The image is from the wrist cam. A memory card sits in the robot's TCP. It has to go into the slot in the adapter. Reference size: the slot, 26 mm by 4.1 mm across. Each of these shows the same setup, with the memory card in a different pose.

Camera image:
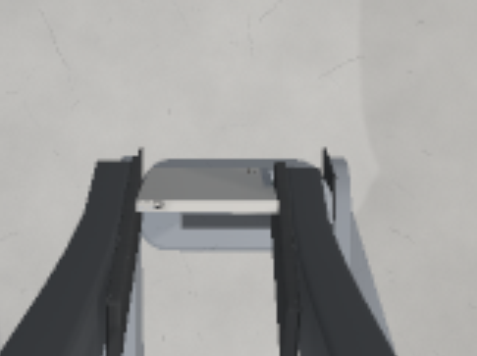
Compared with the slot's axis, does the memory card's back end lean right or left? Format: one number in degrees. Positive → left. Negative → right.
0.4
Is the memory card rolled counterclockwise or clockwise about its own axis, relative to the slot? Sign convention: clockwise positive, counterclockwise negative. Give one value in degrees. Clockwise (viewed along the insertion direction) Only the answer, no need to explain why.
-0.1
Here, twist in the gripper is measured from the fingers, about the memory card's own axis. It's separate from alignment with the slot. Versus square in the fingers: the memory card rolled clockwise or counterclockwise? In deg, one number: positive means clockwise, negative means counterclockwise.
-2.1
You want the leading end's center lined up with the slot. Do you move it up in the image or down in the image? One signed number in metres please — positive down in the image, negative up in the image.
0.0123
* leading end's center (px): [209, 172]
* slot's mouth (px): [241, 218]
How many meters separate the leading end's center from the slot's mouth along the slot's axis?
Can't tell exactly from nearly end-on: probably 0.0070 to 0.0280 m. A side view would settle it.

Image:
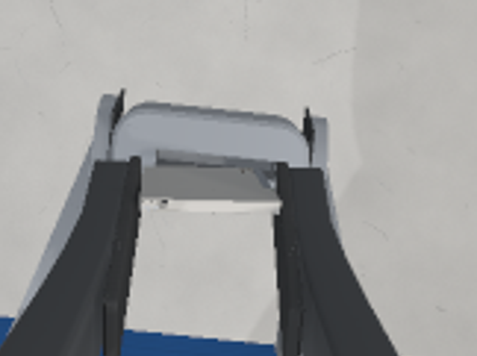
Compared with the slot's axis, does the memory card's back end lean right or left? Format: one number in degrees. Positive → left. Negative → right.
-3.8
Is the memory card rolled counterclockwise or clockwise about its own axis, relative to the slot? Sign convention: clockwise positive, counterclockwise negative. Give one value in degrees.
-3.9
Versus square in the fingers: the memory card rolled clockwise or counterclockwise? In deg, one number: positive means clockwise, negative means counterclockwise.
0.0
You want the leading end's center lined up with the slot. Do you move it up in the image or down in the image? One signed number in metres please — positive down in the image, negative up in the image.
0.0005
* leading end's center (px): [201, 172]
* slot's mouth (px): [215, 165]
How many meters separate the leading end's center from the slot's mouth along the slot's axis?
Can't tell exactly from nearly end-on: probably 0.0070 to 0.0270 m. A side view would settle it.

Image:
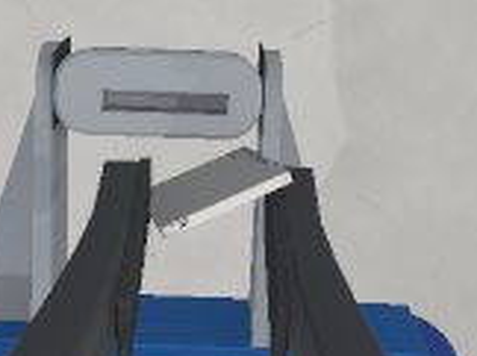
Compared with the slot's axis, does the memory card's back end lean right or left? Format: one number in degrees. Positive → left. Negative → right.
-11.7
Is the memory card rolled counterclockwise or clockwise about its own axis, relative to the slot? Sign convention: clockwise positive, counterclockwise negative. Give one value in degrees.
-24.0
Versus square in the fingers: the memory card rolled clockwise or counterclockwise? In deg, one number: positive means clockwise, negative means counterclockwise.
-24.0
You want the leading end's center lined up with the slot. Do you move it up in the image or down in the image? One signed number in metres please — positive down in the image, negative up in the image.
-0.0143
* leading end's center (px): [193, 173]
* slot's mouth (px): [164, 102]
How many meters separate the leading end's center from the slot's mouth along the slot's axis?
Can't tell exactly from nearly end-on: probably 0.0000 to 0.0180 m. A side view would settle it.

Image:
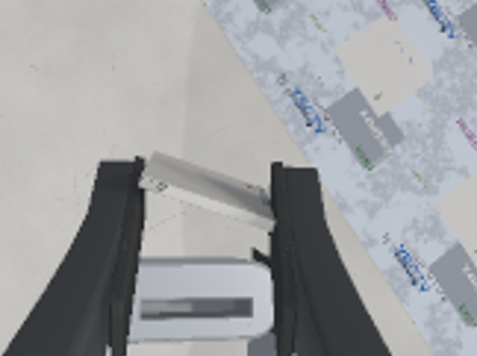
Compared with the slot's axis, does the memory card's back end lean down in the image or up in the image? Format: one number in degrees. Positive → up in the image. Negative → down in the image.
-13.3
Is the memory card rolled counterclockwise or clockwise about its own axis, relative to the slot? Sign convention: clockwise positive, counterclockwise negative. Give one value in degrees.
16.8
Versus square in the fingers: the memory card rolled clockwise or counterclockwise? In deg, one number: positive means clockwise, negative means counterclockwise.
16.8
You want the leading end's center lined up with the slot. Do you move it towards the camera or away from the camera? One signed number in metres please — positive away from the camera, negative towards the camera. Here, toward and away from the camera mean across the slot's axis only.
0.0082
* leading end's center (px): [208, 174]
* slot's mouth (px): [197, 308]
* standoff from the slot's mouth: 0.0243 m

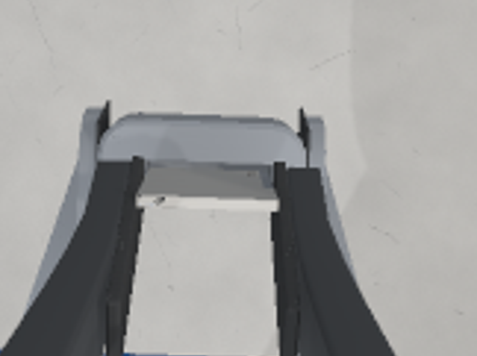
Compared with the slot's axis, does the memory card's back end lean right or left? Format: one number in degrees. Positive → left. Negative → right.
0.0
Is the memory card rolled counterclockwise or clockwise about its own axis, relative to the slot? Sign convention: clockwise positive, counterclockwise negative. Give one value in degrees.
0.0
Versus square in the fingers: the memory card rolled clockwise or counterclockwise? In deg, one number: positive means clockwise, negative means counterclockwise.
0.0
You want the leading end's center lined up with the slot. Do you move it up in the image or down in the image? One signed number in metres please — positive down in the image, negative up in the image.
0.0000
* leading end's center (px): [208, 174]
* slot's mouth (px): [208, 173]
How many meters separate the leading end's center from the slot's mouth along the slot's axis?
Can't tell exactly from nearly end-on: probably 0.0000 to 0.0170 m. A side view would settle it.

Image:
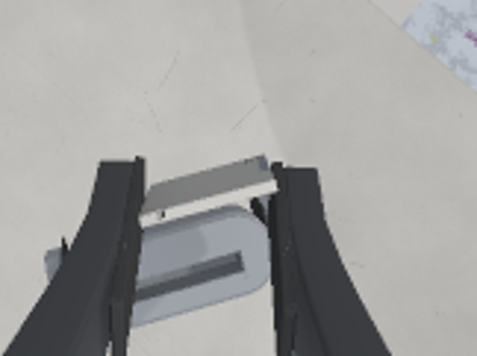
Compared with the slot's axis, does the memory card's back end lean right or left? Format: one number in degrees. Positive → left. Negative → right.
6.0
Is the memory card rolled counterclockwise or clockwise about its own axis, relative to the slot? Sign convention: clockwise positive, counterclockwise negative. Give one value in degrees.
-0.6
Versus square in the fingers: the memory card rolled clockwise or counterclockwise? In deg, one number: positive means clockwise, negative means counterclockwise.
-17.4
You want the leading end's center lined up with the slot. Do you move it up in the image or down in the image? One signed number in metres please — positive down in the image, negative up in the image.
0.0220
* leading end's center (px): [208, 174]
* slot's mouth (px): [182, 278]
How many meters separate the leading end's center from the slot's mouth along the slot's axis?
Can't tell exactly from nearly end-on: probably 0.0010 to 0.0220 m. A side view would settle it.

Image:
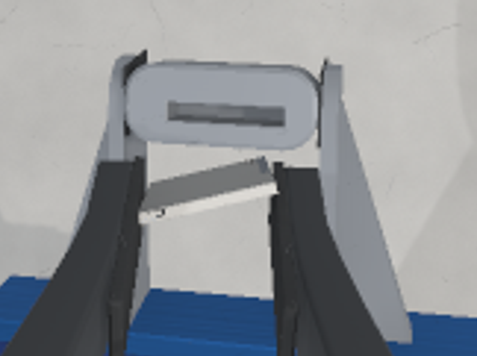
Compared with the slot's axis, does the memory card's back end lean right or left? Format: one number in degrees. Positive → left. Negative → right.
-10.4
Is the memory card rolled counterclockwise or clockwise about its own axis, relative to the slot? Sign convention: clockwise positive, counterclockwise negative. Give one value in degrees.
-15.3
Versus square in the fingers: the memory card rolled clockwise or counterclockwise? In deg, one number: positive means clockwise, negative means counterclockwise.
-15.3
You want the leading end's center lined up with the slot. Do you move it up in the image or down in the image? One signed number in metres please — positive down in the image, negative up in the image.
-0.0109
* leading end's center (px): [208, 174]
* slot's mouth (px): [224, 114]
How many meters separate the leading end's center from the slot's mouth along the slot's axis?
Can't tell exactly from nearly end-on: probably 0.0090 to 0.0300 m. A side view would settle it.
